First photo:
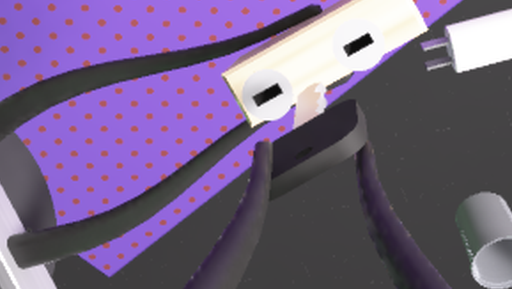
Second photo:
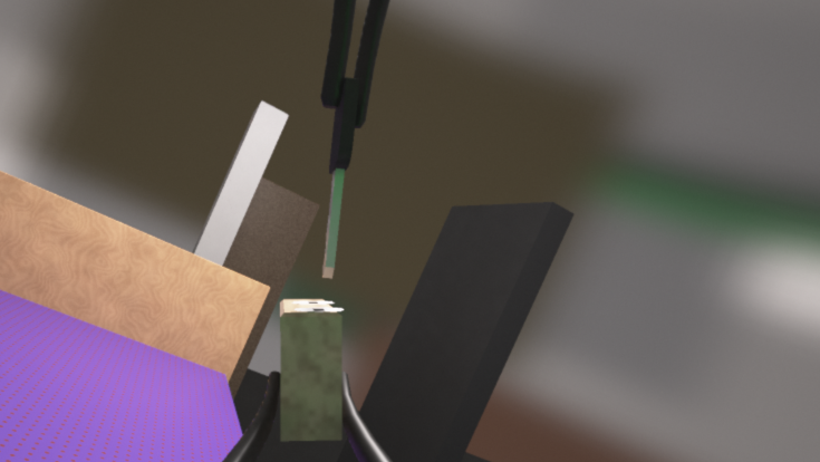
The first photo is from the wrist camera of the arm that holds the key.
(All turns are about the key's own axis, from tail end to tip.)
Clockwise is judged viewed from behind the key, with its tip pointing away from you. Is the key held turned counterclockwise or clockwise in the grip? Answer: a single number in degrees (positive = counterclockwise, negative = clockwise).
+30

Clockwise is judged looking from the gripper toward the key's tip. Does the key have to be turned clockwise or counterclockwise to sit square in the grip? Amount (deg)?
30° clockwise

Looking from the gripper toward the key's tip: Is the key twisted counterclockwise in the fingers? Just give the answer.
Yes
